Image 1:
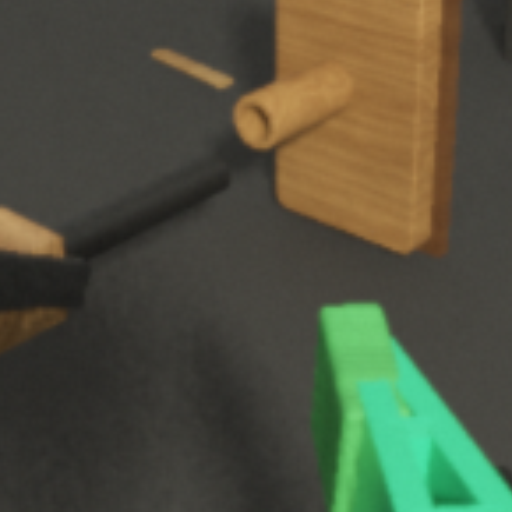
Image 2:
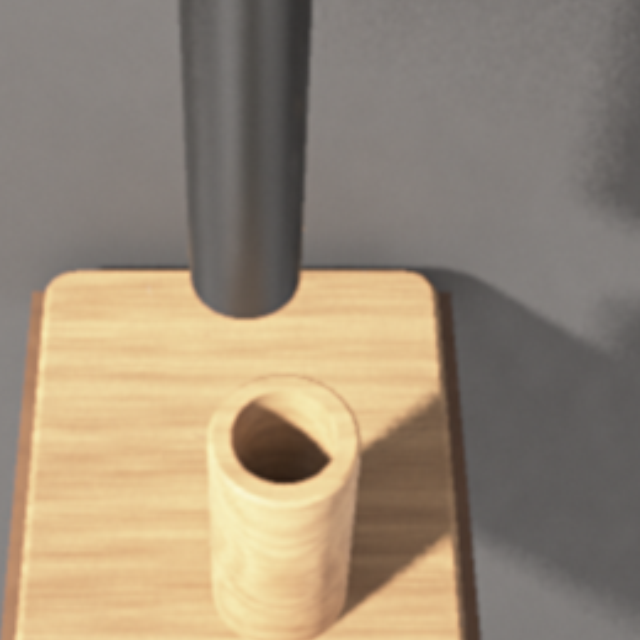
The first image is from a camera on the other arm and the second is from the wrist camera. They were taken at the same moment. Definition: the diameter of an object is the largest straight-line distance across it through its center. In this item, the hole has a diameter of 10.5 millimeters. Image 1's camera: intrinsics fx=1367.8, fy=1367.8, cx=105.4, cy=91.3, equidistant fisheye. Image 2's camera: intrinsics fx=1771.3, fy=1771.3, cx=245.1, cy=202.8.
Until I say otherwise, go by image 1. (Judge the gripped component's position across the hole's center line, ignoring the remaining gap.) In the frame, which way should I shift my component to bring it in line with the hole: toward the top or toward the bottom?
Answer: top
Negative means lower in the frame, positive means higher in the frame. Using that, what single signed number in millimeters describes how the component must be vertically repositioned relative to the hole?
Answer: +6.7 mm
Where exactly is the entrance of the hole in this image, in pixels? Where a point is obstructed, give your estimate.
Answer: (254, 123)
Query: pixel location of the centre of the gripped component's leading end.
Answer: (215, 172)
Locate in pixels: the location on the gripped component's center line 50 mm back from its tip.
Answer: (63, 247)
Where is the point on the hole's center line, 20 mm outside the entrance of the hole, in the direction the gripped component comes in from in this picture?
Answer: (201, 149)
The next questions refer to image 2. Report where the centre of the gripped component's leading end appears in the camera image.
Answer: (245, 274)
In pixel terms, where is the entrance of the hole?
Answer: (284, 437)
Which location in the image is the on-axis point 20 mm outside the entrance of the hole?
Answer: (288, 319)
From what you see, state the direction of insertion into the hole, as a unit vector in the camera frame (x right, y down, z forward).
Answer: [0.00, 0.62, 0.79]
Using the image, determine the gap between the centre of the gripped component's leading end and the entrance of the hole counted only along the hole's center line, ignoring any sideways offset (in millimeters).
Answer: 18.9 mm
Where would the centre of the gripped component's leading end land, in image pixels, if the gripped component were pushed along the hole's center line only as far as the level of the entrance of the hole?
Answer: (245, 387)
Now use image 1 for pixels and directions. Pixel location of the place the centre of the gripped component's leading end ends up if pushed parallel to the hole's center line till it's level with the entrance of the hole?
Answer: (265, 147)
